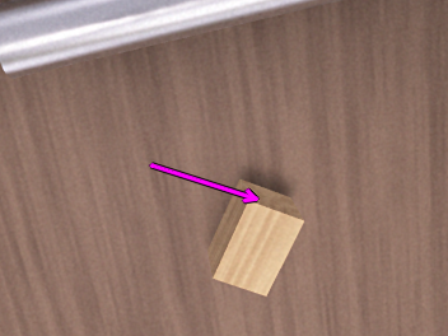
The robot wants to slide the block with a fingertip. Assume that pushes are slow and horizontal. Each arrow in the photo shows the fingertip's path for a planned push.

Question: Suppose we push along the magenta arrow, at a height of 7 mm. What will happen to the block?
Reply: It slides, and turns clockwise by about 40° (seen from above).
